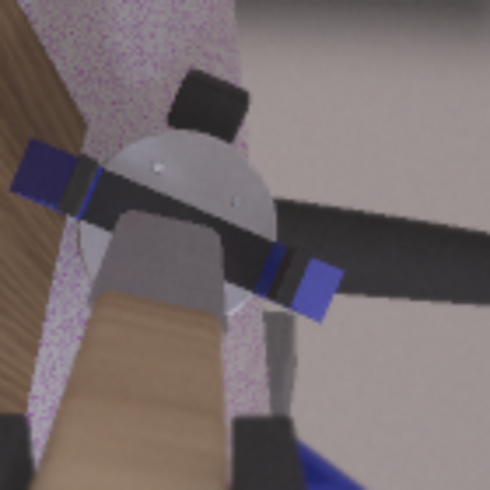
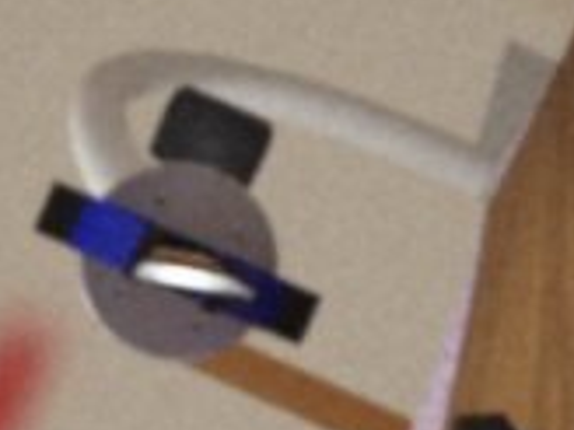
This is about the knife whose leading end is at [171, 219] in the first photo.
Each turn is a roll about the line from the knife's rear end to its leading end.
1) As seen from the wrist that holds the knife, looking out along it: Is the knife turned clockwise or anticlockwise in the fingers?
Clockwise
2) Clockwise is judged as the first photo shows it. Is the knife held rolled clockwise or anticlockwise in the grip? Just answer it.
Clockwise
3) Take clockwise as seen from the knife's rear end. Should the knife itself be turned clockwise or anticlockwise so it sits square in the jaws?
Anticlockwise
